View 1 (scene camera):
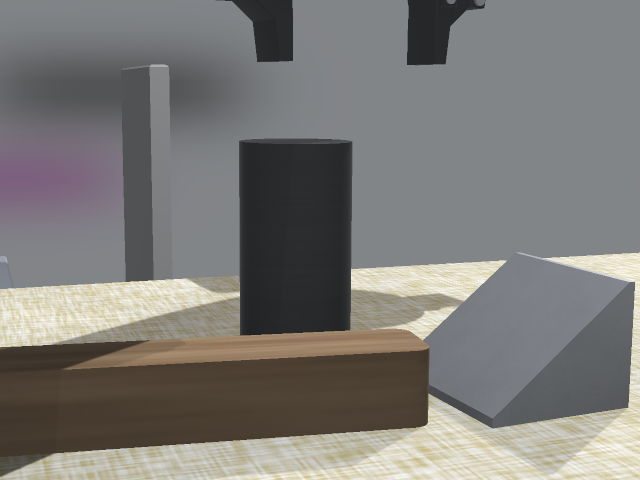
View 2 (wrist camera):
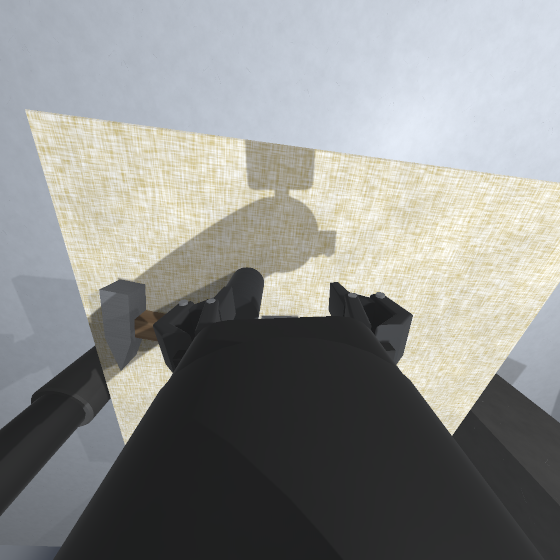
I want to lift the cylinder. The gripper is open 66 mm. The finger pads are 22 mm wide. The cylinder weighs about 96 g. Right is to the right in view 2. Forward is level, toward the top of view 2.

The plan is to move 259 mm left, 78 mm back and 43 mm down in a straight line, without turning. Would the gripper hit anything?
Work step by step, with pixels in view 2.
Path of the gripper's tip: (281, 298) to (30, 348)
Height above the table: 108 mm to 65 mm
Nothing is in the way.
Answer: No
